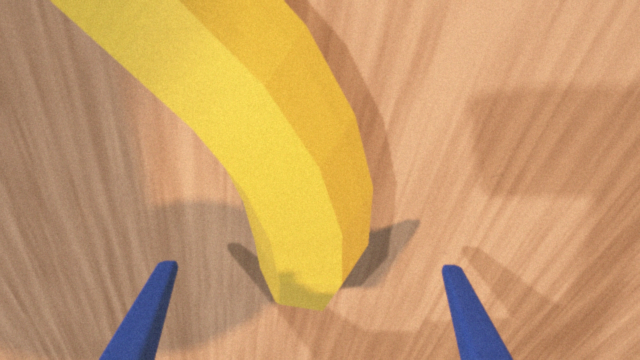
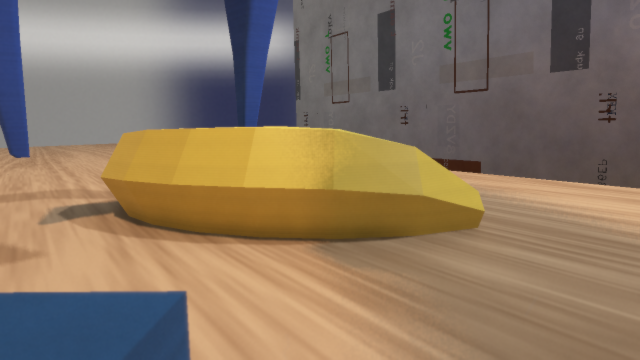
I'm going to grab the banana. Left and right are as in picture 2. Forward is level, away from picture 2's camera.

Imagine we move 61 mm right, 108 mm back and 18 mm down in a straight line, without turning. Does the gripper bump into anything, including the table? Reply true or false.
true
